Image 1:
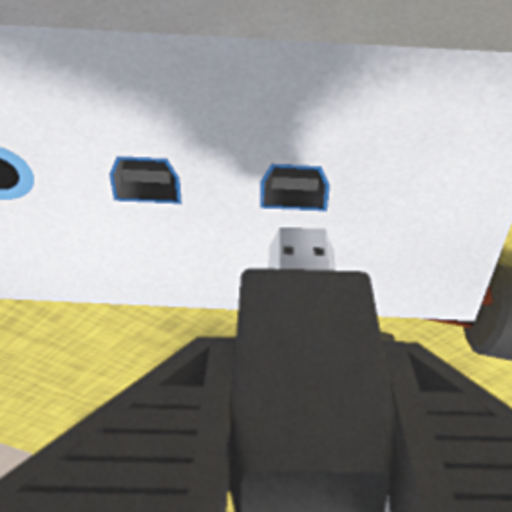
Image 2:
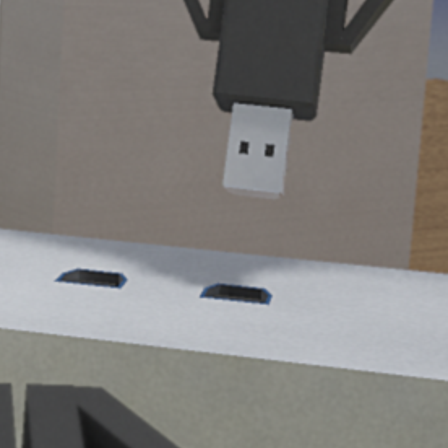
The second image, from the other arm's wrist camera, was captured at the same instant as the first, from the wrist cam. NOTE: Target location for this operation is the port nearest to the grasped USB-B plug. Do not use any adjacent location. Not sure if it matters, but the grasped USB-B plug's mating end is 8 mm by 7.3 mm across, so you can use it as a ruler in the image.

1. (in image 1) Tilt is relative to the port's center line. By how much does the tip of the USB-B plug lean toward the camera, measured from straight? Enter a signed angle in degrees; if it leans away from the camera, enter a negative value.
-19°

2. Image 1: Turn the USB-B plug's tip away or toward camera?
toward

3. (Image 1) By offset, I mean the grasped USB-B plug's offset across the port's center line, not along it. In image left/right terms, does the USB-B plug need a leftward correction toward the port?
Yes

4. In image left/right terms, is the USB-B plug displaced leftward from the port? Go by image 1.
No

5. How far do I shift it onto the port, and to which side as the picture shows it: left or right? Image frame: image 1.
1 mm to the left

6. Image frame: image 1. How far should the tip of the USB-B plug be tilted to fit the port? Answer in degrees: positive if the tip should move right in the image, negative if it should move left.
+2°

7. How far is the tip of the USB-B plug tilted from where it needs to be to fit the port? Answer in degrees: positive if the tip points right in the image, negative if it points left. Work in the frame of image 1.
-2°

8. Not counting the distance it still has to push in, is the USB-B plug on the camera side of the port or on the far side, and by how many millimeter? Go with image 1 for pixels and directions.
On the camera side, 3 mm.

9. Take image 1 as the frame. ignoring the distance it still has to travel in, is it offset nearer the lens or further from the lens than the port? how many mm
nearer the lens, 3 mm
